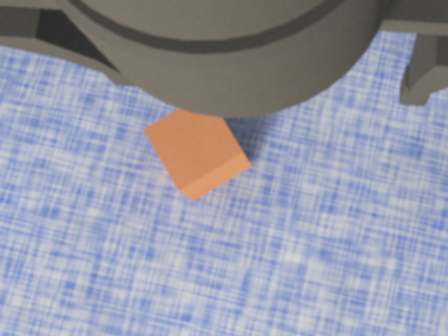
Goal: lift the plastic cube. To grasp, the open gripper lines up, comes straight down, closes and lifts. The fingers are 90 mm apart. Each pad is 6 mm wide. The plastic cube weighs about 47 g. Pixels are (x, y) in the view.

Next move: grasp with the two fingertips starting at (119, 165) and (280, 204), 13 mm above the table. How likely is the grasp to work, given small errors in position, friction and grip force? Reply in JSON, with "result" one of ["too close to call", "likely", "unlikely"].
{"result": "unlikely"}
